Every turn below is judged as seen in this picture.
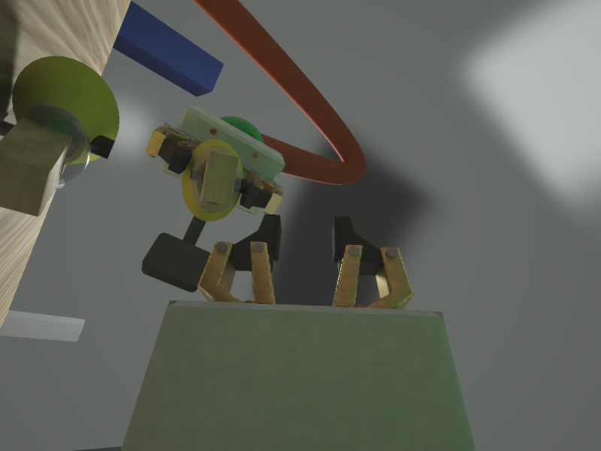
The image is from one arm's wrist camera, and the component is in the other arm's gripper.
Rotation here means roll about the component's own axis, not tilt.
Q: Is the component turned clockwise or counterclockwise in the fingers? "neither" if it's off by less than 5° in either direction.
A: Counterclockwise
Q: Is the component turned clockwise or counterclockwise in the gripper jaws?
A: Counterclockwise
